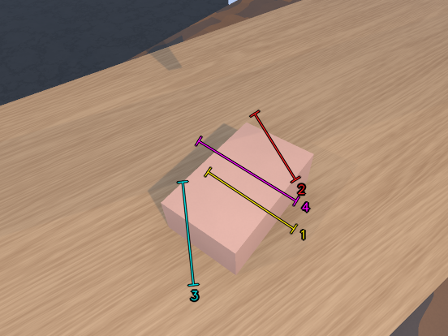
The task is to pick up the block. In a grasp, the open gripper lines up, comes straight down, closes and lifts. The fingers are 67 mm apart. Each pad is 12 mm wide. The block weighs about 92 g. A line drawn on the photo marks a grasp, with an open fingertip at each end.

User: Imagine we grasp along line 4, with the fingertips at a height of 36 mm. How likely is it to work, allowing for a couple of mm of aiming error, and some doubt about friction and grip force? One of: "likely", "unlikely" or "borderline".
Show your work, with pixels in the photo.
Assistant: Open fingertips: (198, 141) and (296, 201)
Way in: clear.
Between the pads: nothing. They close 10 mm short of it.
Answer: unlikely
